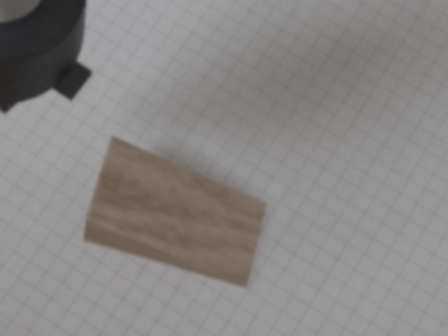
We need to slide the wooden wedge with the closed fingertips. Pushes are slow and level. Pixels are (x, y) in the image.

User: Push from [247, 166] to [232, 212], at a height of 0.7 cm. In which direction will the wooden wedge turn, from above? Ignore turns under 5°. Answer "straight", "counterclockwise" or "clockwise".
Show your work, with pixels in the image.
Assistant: In the image, it goes mostly down.
The center of mass is at [154, 208]. Projected to the push's height, it's at [153, 212].
The push's line passes right of the center of mass.
Pushing down, right of the center of mass, turns it clockwise.
Answer: clockwise
